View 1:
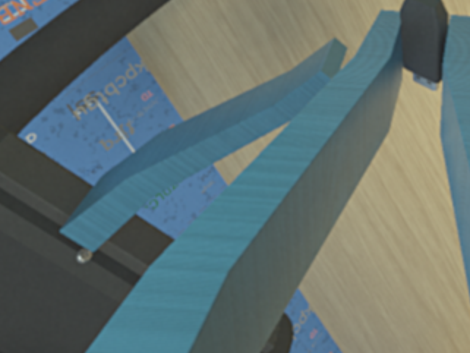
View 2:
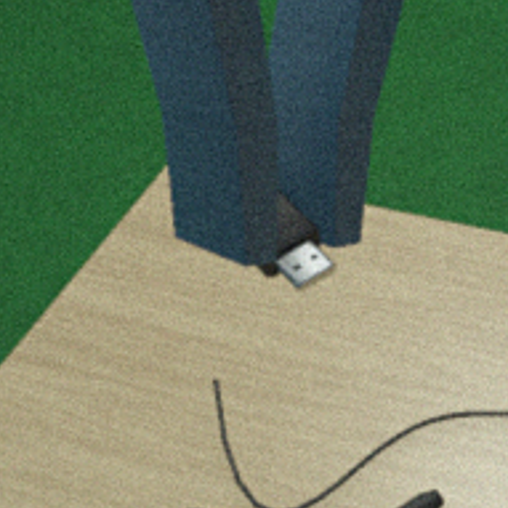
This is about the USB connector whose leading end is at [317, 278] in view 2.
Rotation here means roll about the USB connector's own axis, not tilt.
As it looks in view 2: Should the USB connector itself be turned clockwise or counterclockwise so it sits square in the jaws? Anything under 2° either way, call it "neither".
Clockwise
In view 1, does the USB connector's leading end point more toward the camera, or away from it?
Away
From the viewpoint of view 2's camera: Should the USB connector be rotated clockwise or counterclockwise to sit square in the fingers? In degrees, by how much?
Clockwise, 24.1°
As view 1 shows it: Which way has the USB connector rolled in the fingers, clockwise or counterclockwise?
Clockwise
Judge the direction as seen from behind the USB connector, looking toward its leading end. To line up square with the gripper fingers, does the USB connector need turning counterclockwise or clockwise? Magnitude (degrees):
Counterclockwise, 24.1°
